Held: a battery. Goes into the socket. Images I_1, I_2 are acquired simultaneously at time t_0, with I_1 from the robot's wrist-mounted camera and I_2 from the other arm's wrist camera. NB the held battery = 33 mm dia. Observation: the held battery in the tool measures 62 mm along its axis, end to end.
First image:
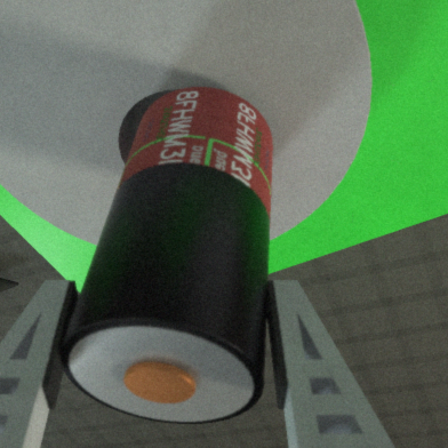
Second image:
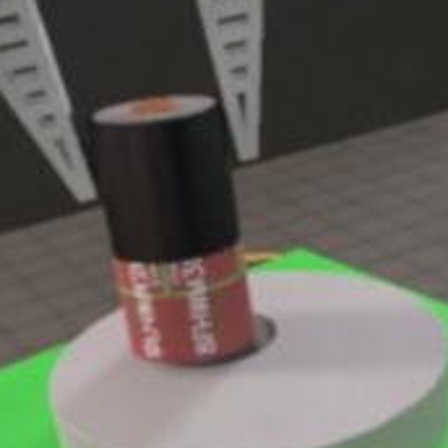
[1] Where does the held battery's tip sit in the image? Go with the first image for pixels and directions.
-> (205, 143)
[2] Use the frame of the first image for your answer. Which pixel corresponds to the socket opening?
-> (184, 150)
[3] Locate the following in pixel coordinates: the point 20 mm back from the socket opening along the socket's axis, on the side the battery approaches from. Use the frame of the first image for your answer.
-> (170, 199)
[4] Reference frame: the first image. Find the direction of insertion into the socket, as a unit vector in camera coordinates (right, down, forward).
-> [0.13, -0.58, 0.80]
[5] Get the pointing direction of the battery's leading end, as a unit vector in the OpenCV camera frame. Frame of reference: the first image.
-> [0.12, -0.66, 0.74]
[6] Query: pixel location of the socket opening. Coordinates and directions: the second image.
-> (214, 336)
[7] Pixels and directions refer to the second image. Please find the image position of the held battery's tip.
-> (193, 340)
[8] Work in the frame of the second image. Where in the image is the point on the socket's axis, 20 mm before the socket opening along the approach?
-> (203, 269)
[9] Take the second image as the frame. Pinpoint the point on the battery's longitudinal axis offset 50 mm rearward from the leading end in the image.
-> (161, 153)
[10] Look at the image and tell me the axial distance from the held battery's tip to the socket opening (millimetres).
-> 2 mm
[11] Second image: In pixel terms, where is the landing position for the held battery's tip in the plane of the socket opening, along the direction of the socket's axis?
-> (194, 345)
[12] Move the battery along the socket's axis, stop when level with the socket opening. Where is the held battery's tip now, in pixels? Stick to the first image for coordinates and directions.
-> (205, 140)
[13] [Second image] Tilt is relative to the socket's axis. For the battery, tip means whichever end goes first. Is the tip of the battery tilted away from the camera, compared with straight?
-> No
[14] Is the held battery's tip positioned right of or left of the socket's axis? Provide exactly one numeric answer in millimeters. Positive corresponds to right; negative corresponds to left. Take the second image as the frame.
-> -5
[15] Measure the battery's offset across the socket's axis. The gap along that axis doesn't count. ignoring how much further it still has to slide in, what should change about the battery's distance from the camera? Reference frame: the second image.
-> make it farther
